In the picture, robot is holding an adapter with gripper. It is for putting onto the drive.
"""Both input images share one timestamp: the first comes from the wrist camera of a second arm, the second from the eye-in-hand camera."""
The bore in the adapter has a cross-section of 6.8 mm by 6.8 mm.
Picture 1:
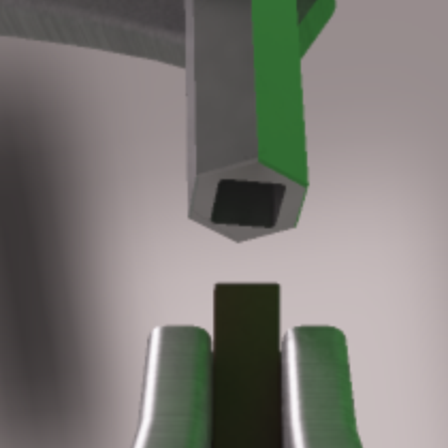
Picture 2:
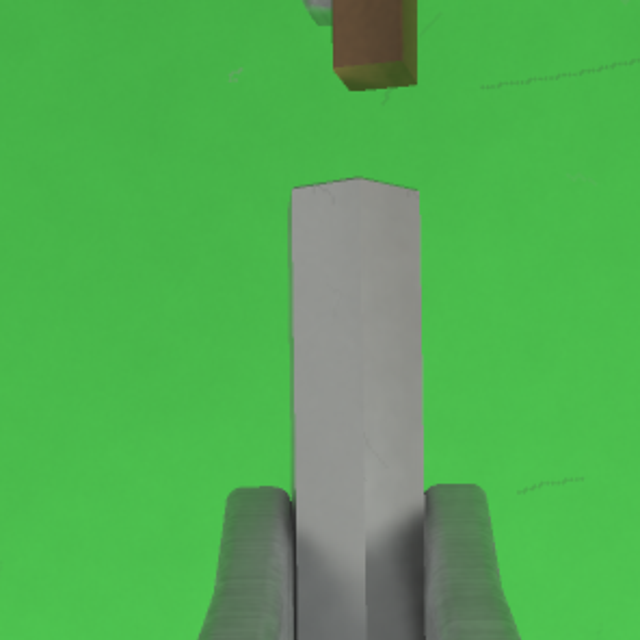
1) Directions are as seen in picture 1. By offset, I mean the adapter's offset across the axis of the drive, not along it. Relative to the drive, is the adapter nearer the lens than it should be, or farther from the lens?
Nearer

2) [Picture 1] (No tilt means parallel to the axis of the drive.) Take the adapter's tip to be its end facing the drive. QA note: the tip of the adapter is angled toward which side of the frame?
Right

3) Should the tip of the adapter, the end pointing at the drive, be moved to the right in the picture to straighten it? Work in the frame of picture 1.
No

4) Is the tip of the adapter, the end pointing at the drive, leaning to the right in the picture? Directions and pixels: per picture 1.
Yes
